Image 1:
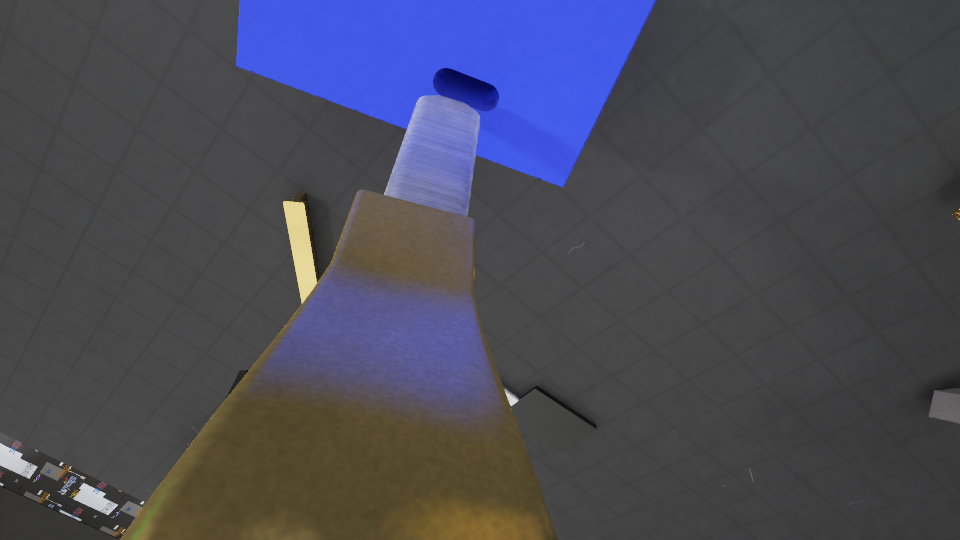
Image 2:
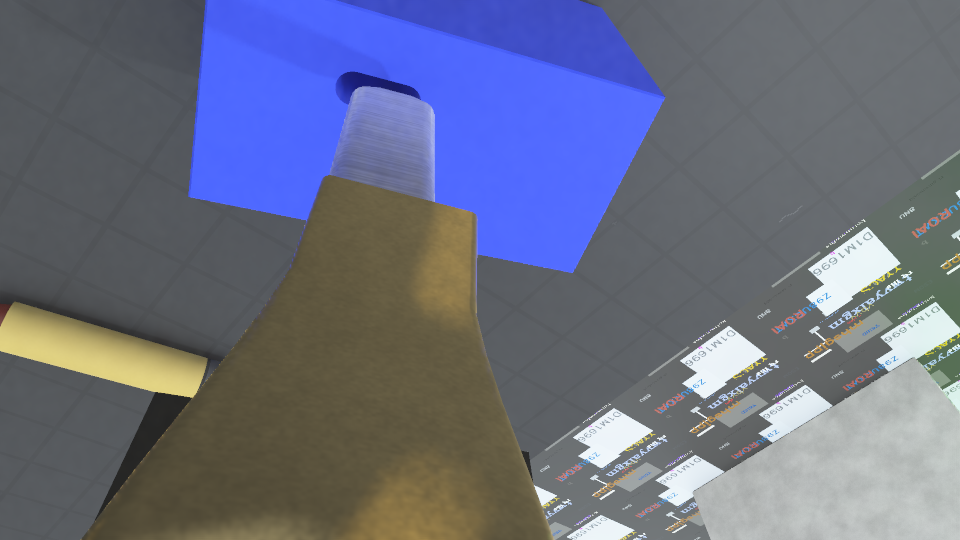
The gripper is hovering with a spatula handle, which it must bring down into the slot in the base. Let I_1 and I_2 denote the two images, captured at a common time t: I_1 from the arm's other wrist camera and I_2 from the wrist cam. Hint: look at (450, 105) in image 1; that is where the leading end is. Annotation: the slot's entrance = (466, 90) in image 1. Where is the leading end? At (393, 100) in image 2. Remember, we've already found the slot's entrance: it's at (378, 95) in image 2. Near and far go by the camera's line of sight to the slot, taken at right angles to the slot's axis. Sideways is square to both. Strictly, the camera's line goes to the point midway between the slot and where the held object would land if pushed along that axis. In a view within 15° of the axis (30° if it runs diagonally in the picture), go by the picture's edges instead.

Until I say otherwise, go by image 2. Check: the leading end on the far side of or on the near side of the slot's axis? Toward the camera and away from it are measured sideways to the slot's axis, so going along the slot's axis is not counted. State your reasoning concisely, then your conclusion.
Image 2: leading end at (393, 100), slot at (378, 95)
Image 1: leading end at (450, 105), slot at (466, 90)
Let g be the gap along the axis, d the offset away from image 2's camera, and s the offset to the right in image 2
s ≈ 2.6 mm
In image 2 it looks 0.7 mm out along the axis: 0.43 g + 0.9 d - 0.02 s = 0.7
In image 1 it looks 4.4 mm out along the axis: 0.32 g - 0.88 d + 0.34 s = 4.4
Solving: g = 5.7 mm, d = -1.9 mm
=> near side

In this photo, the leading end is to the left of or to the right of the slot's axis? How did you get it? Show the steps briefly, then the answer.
Leading end at (393, 100), slot at (378, 95)
Gap along the axis ≈ 5.8 mm
Pushed straight in, it lands at (393, 85)
Its miss has a component of 14.8 px right
Scale that way ≈ 5.6 px/mm
Offset = 14.8 / 5.6 = 2.6 mm
=> right

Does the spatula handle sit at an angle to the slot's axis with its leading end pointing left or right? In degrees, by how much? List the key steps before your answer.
Leading end at (393, 100)
20 mm back along its center line: (387, 147)
If it were straight, that would be at (396, 158)
The difference has a component of 8.3 px left
At about 6.7 px/mm, that's 8.3 / 6.7 = 1.2 mm
Its rear end leans asin(1.2 / 20) = 3° that way, so its leading end points right
=> right, 3°

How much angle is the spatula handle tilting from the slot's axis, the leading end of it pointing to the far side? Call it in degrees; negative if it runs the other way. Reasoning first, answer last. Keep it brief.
If it were straight, the spatula handle would be seen about 26° from end-on
It's seen about 20° from end-on
Its rear end leans 26 - 20 = 6° to the near side, so its leading end points to the far side
=> 6
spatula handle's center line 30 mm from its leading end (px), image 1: (432, 178)
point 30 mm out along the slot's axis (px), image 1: (443, 141)
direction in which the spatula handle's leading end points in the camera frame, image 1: [0.06, -0.67, 0.74]
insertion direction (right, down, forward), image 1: [0.12, -0.58, 0.80]
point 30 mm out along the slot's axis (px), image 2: (379, 184)
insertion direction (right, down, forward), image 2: [-0.12, -0.64, 0.76]
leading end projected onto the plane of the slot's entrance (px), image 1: (454, 97)

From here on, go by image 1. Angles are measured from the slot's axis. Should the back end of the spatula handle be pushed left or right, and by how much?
Left, 5°

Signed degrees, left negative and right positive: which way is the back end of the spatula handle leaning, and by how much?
+5°
